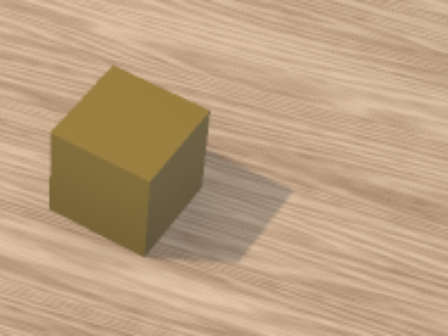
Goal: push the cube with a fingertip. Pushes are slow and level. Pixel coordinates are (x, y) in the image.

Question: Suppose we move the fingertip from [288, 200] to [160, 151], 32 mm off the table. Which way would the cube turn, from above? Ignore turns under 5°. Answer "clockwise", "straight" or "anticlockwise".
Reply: straight
